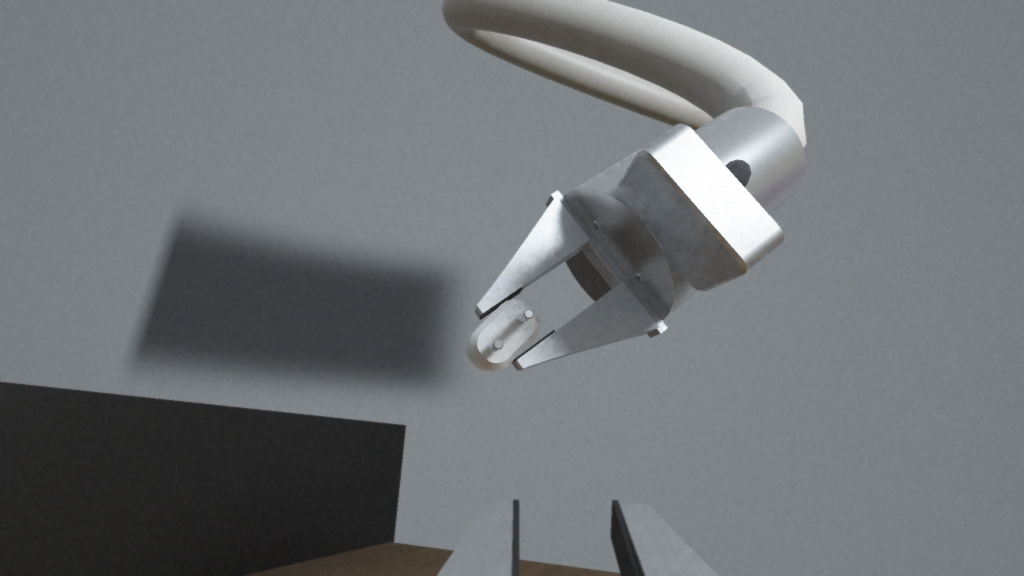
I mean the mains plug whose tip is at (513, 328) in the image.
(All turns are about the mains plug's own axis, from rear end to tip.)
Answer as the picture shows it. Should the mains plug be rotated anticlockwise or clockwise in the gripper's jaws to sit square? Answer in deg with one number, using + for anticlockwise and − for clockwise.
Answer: -9

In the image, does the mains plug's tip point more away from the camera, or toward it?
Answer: toward

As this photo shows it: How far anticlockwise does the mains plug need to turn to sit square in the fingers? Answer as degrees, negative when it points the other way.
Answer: -9
